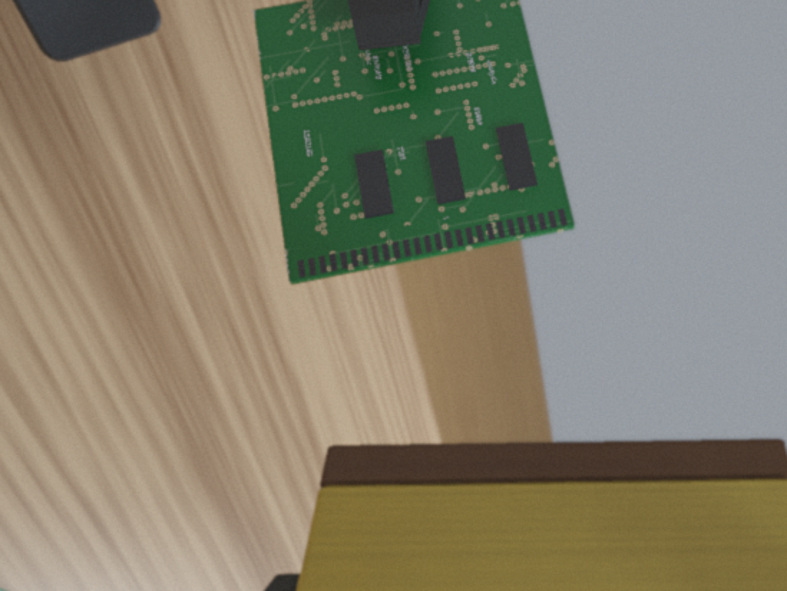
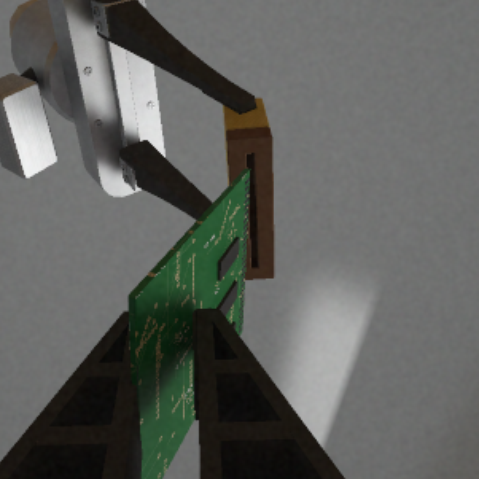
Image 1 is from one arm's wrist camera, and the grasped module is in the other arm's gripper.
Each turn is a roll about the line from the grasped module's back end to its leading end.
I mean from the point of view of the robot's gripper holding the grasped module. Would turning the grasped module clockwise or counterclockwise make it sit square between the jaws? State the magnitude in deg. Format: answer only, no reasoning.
2° counterclockwise
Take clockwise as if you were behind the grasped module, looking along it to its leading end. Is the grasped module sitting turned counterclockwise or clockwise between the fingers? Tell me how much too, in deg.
2° clockwise
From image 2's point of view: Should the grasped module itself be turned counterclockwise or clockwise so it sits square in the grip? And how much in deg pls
2° counterclockwise
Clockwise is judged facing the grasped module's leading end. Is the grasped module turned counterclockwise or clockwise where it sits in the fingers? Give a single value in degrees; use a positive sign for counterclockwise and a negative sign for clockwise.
+2
